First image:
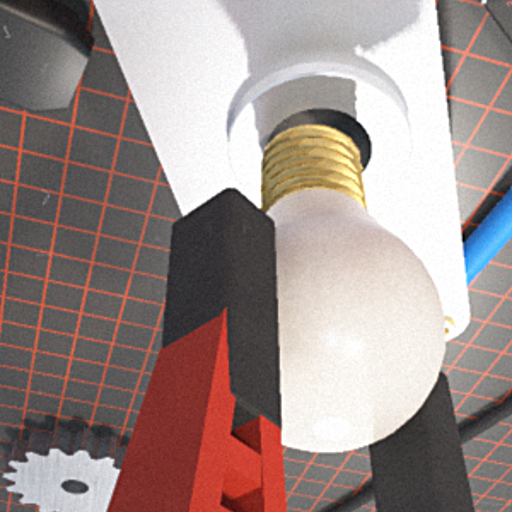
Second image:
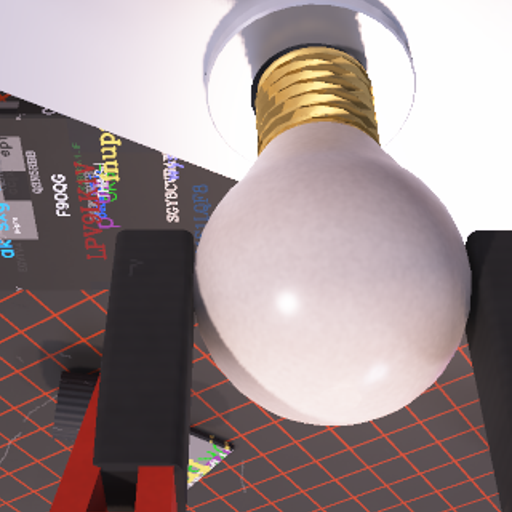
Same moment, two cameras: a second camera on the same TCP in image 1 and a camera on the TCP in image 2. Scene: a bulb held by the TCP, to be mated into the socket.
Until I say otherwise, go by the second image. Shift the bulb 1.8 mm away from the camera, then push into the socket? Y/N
No. Swing the bulb's tail end 3.0 degrees toward the camera, pivoting on its leading end. Then make that move, and slide it straight in.
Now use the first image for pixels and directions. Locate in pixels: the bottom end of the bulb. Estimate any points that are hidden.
(309, 163)
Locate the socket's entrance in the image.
(319, 152)
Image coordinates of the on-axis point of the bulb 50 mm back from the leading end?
(330, 409)
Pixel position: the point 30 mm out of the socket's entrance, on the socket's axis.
(322, 284)
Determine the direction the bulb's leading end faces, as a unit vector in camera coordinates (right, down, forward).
[0.00, -0.71, 0.71]
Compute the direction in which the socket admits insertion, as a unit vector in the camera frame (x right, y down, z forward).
[0.04, -0.73, 0.68]
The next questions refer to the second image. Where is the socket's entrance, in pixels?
(310, 95)
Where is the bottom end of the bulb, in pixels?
(313, 92)
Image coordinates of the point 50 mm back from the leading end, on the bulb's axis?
(337, 377)
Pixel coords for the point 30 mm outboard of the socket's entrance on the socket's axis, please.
(323, 234)
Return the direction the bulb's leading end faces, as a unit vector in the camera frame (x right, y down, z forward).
[0.00, -0.71, 0.71]
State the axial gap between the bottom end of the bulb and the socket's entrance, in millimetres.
1.9 mm
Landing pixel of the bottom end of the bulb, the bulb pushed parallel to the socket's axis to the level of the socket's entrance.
(313, 84)
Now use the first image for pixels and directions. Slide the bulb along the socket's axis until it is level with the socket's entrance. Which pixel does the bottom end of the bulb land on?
(309, 156)
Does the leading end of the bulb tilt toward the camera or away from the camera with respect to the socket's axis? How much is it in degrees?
away, 1.7 degrees
